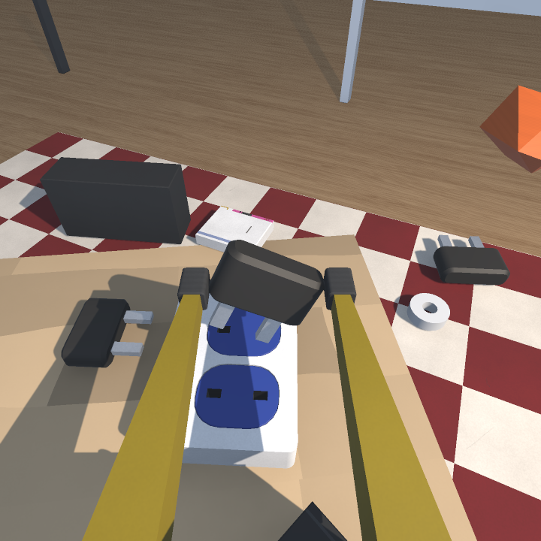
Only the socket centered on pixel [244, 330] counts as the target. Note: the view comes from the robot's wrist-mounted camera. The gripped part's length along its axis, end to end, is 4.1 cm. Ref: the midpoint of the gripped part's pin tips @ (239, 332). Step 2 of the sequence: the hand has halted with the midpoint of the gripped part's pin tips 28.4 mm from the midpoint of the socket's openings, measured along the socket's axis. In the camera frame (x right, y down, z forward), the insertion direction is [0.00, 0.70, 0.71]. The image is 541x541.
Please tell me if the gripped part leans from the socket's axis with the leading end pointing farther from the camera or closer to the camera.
closer
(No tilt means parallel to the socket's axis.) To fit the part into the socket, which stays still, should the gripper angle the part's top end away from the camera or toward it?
Angle the top end 10 degrees toward the camera.
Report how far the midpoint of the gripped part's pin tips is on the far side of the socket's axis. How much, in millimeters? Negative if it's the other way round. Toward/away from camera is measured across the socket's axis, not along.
-21
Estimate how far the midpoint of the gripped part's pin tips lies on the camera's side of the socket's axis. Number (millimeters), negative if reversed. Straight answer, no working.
21
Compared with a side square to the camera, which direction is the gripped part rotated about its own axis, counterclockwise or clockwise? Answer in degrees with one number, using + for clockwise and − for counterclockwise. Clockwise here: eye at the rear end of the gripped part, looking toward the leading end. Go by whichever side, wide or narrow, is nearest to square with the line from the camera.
-20
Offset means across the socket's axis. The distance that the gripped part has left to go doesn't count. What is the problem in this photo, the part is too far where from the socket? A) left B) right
A
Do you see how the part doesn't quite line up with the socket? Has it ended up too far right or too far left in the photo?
It's ended up too far left.
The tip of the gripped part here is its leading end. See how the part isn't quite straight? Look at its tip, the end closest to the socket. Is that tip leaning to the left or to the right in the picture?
Left
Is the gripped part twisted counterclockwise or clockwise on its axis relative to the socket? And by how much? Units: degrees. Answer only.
3° counterclockwise
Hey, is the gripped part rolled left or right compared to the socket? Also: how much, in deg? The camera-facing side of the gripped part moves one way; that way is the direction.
3° right
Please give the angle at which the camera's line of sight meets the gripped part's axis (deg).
51
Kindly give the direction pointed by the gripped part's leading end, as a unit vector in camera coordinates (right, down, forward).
[-0.43, 0.76, 0.49]
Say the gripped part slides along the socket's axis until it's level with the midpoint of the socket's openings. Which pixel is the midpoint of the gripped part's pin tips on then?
(242, 365)
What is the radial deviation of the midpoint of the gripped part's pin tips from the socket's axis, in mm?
21
